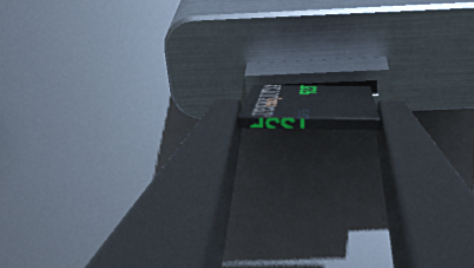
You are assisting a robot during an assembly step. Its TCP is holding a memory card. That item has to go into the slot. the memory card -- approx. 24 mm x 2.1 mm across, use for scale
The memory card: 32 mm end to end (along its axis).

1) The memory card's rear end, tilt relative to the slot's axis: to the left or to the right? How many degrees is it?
left, 1°
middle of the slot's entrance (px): (317, 90)
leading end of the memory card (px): (311, 90)

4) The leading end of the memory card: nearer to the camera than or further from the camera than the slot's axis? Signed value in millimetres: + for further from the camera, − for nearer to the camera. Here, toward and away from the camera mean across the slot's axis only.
-1.0

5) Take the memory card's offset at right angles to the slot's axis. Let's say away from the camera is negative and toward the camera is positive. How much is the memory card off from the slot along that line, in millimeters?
+1.0 mm

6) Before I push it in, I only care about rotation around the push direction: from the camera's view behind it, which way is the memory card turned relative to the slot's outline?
Clockwise

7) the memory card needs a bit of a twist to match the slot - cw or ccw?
ccw
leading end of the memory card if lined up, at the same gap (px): (317, 94)
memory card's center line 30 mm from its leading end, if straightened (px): (311, 163)

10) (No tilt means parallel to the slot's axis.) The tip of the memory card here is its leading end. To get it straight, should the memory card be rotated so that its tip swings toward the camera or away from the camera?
Toward the camera

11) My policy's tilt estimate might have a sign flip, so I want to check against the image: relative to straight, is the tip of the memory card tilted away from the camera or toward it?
The tip is tilted away from the camera.
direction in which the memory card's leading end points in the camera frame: [0.04, -0.22, 0.97]
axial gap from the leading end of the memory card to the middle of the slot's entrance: 2.3 mm
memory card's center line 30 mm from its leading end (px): (308, 121)
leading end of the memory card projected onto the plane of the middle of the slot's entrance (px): (311, 85)
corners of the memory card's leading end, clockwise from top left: (253, 84), (369, 86), (369, 96), (253, 94)
